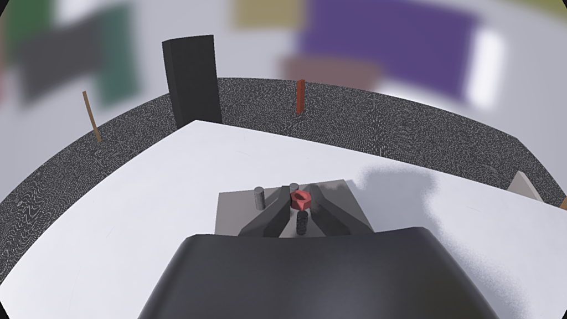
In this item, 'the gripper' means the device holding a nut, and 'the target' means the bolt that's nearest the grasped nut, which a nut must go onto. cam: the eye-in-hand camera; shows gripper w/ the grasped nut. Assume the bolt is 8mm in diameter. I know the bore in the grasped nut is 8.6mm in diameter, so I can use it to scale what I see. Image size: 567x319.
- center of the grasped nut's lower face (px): (299, 204)
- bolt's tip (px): (302, 213)
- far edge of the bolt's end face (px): (302, 209)
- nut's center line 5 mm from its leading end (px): (300, 198)
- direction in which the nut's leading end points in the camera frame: [-0.11, 0.90, 0.42]
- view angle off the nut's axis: 53 degrees
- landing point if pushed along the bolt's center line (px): (298, 212)
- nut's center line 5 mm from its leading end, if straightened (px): (299, 199)

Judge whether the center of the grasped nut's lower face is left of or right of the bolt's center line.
left

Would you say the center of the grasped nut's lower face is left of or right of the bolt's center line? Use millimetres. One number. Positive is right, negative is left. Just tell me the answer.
-2.6

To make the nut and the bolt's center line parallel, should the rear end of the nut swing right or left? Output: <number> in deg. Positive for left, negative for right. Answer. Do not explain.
5

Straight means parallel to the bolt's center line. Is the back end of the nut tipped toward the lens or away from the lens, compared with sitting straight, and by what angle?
Away from the lens, 9°

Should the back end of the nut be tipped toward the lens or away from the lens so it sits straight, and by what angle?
Toward the lens, 9°
